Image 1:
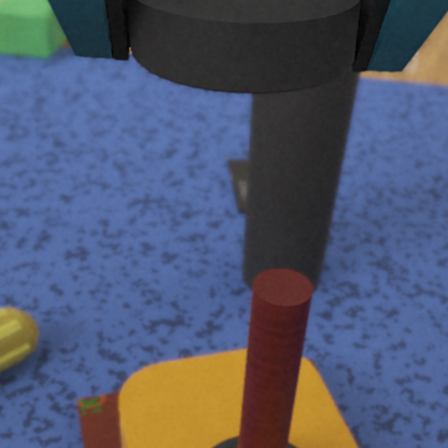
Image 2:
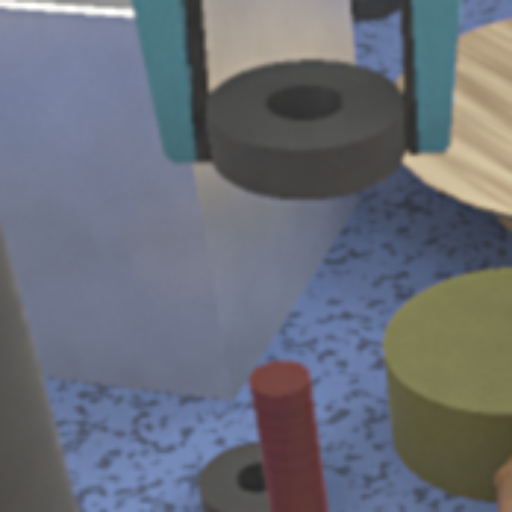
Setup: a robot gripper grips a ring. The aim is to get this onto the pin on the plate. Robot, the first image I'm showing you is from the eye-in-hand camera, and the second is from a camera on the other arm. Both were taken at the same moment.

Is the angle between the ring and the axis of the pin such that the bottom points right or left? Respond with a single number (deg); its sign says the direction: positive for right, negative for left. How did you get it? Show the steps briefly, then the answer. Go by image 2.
Bottom at [308, 153]
10 mm back along its center line: [303, 70]
If it were straight, that would be at [299, 71]
The difference has a component of 4.1 px right
At about 8.88 px/mm, that's 4.1 / 8.88 = 0.5 mm
Its top leans asin(0.5 / 10) = 3° that way, so its bottom points left
Final answer: -3
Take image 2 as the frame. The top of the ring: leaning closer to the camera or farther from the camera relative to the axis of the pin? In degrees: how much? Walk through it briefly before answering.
If it were straight, the ring would be seen about 63° from end-on
It's seen about 63° from end-on
Its top leans 63 - 63 = 0°
Final answer: 0°
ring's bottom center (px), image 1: [243, 51]
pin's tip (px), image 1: [283, 286]
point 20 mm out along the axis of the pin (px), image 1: [300, 148]
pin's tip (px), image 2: [279, 377]
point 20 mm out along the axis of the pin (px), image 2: [259, 238]
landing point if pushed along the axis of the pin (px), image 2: [335, 374]
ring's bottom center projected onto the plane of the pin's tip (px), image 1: [228, 286]
